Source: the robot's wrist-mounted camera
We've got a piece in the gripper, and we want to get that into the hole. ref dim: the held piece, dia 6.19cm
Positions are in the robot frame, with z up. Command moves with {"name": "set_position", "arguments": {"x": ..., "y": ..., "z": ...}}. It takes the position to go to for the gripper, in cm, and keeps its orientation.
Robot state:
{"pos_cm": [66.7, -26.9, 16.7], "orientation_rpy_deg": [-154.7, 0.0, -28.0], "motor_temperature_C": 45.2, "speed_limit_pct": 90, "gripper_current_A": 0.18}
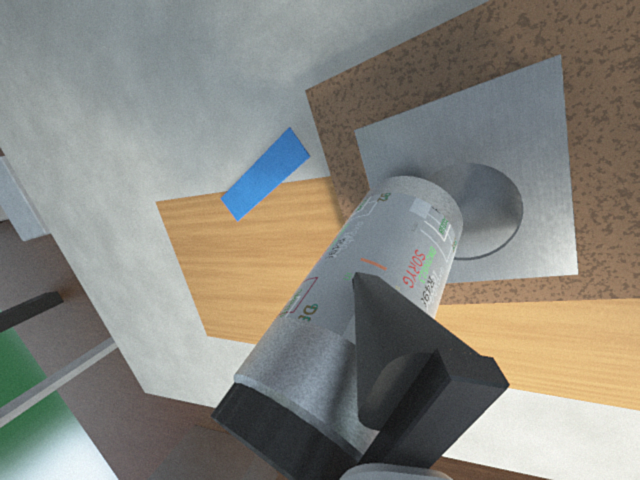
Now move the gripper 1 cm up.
{"name": "set_position", "arguments": {"x": 66.7, "y": -26.9, "z": 17.7}}
